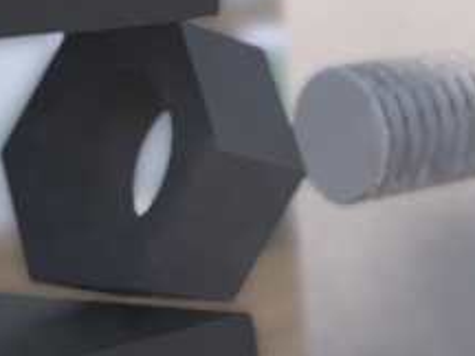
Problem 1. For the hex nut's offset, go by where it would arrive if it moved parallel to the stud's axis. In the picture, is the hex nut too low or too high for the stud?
It's too low in the picture.

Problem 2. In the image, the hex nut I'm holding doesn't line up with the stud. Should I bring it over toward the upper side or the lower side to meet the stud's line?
upper

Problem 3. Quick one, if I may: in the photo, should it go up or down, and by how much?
Up, 0.6 mm

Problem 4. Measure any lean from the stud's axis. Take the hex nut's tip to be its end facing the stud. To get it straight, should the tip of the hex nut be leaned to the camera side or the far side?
Lean it 13° to the camera side.

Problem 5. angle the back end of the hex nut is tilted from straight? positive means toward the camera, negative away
+13°

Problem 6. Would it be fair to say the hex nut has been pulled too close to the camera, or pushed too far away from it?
pulled

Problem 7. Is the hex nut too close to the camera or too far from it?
Too close

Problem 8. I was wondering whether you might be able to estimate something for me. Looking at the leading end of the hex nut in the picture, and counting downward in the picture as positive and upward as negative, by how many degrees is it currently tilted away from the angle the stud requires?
+17°

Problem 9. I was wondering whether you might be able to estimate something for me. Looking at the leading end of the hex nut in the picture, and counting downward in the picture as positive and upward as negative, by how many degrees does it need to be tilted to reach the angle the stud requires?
-17°

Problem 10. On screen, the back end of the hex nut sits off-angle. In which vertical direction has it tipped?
Up
